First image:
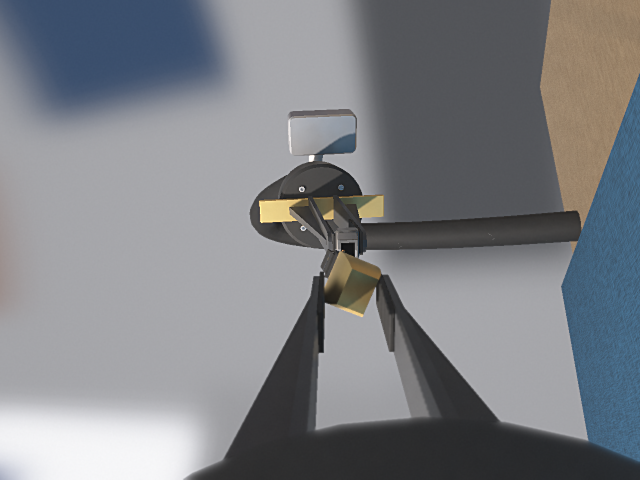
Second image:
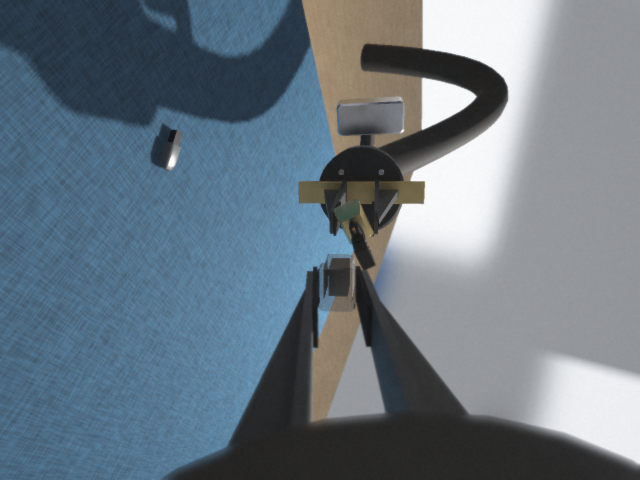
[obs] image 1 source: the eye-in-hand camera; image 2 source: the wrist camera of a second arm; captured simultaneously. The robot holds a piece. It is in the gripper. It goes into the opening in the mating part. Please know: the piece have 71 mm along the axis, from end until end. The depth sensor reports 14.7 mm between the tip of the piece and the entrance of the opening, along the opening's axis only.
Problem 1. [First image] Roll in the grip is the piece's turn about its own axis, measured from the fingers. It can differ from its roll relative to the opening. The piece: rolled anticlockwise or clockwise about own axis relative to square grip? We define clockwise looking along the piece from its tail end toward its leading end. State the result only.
Clockwise

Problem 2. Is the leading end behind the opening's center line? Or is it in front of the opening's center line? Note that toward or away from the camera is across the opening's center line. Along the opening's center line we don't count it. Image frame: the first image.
In front

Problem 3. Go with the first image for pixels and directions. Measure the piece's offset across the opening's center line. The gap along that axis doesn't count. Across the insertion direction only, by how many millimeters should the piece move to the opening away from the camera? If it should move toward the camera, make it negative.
+1 mm

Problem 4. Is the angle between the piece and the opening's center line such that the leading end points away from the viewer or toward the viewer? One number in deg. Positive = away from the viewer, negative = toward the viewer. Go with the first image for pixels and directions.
6.3

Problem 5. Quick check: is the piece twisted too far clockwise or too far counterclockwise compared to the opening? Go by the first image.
clockwise

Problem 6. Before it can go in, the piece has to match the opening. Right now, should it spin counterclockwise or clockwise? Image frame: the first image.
counterclockwise

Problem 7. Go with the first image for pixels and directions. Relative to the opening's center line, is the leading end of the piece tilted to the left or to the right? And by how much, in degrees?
Left, 8.7 degrees
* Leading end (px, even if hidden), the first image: (329, 259)
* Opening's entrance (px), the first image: (348, 252)
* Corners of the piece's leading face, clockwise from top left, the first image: (327, 249), (338, 253), (331, 270), (320, 266)
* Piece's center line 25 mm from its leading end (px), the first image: (337, 268)
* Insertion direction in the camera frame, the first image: [0.02, -0.25, 0.97]
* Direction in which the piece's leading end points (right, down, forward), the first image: [-0.12, -0.13, 0.98]
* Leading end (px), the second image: (365, 259)
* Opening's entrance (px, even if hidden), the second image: (341, 270)
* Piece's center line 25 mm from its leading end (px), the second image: (359, 240)
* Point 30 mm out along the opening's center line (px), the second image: (345, 251)
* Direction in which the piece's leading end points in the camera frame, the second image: [0.03, 0.37, -0.93]
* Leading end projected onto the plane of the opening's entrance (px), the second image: (364, 269)
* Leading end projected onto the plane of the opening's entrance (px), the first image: (329, 252)
